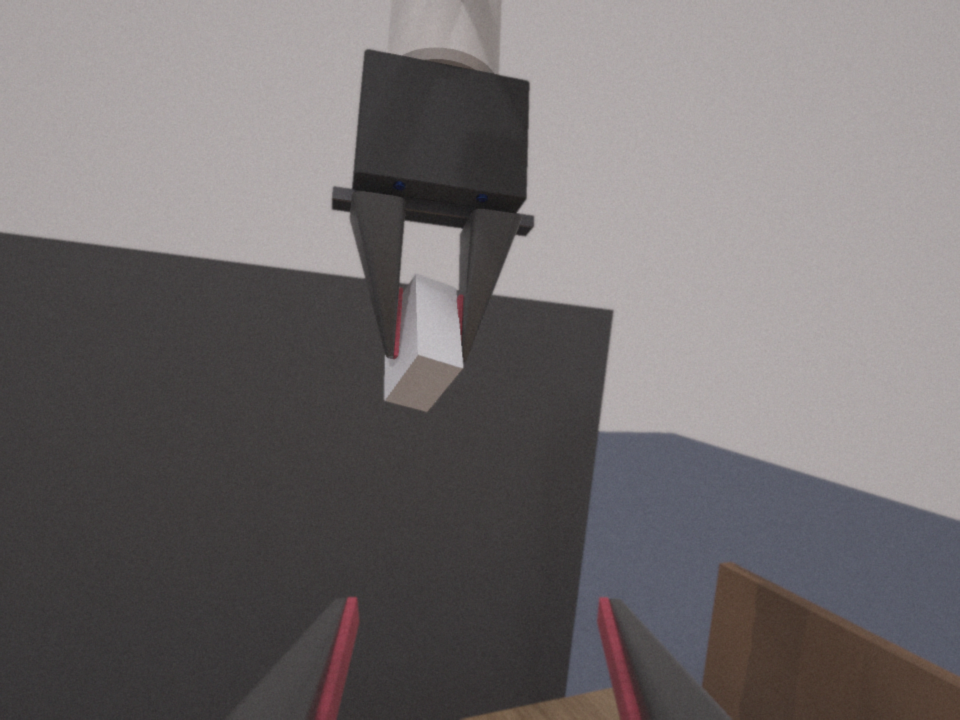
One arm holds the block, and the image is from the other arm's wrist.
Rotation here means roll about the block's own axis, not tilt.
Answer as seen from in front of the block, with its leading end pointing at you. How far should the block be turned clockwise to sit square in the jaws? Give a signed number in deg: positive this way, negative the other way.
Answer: -17
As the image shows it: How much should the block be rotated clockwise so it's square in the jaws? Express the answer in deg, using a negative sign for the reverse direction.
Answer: -17
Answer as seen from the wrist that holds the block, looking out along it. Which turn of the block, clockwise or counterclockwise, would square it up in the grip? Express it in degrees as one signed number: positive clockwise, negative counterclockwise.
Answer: 17
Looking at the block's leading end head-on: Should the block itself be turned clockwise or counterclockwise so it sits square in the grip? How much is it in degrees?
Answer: Counterclockwise, 17°
